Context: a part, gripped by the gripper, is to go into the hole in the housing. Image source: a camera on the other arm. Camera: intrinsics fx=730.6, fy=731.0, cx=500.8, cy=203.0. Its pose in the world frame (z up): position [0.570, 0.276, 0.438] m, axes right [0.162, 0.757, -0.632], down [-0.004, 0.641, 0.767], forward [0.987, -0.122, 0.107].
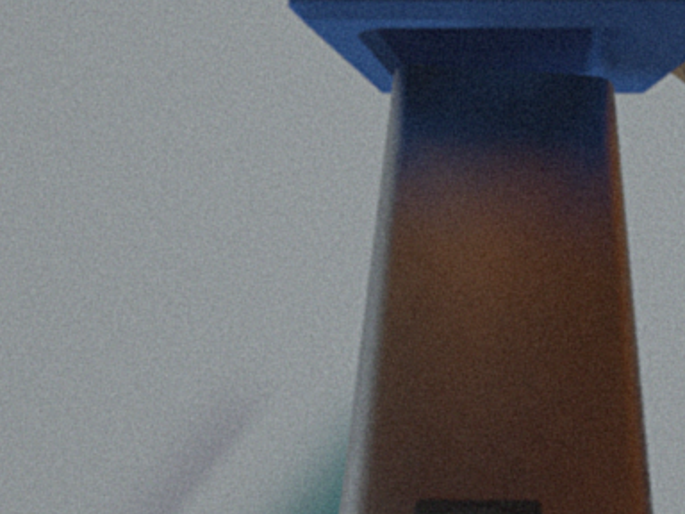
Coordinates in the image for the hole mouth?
[499, 62]
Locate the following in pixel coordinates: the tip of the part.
[496, 154]
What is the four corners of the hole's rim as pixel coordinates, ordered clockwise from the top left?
[367, 30], [631, 30], [590, 84], [409, 84]
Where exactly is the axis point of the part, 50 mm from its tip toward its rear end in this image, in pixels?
[489, 437]
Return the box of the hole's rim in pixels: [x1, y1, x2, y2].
[367, 30, 631, 84]
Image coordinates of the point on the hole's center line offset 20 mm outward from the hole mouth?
[499, 182]
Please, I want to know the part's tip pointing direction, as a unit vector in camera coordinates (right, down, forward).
[0.01, -0.84, 0.54]
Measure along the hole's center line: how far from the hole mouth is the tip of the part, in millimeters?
14.7 mm
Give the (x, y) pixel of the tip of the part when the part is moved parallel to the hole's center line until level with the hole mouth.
[496, 72]
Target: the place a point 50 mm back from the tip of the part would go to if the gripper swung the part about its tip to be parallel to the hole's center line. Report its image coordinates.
[496, 433]
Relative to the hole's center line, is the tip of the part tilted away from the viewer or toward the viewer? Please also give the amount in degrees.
Away, 33 degrees
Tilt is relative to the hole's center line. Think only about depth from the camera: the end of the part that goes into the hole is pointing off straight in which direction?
Away from the camera
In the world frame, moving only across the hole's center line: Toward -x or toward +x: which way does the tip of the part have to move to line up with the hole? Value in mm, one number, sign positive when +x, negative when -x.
-8.8
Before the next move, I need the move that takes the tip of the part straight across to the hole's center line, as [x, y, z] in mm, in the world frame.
[-8.8, 1.6, -1.4]
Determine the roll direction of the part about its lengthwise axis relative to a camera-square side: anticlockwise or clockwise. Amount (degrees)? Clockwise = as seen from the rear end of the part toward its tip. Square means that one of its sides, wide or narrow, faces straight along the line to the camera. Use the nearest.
Clockwise, 3 degrees
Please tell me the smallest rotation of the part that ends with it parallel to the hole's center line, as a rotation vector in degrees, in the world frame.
[5, 25, -21]
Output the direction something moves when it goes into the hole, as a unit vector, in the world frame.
[0.00, -0.64, -0.77]
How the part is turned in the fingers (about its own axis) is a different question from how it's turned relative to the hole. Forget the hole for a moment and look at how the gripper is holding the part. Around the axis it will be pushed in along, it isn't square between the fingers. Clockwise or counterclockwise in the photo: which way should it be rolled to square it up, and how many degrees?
counterclockwise, 4 degrees
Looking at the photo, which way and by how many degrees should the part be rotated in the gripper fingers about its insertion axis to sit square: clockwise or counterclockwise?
counterclockwise, 4°
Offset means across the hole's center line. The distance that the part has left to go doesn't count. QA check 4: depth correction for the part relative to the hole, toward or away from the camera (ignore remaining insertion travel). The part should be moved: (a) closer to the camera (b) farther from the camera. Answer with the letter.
a
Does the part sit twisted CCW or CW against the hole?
It sits twisted 4° CW.
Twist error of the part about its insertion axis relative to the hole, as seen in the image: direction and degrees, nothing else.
clockwise 4°
